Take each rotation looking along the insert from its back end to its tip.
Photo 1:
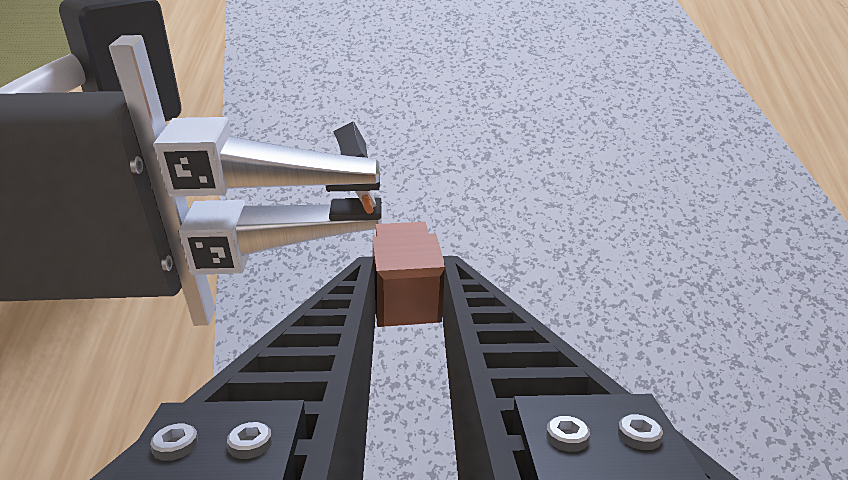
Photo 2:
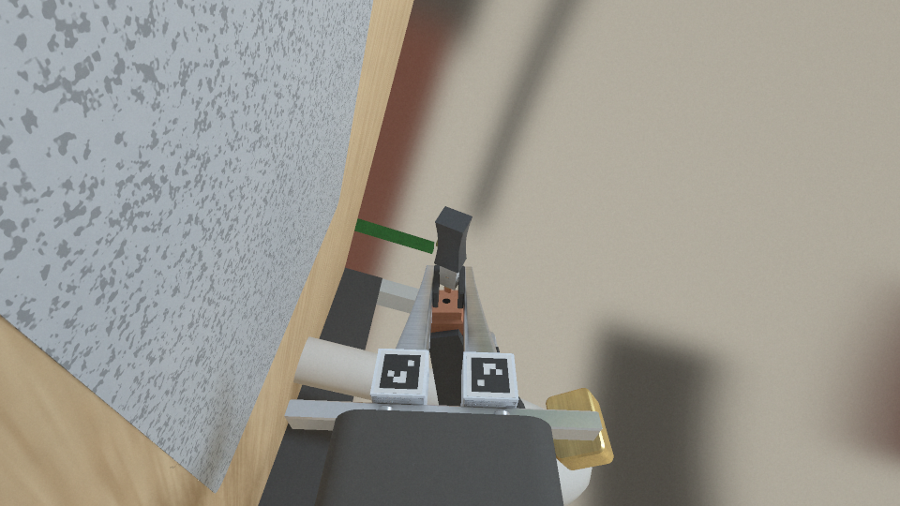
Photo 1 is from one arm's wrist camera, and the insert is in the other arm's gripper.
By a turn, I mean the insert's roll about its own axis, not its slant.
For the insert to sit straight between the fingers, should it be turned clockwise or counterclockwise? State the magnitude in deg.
Counterclockwise, 23 deg
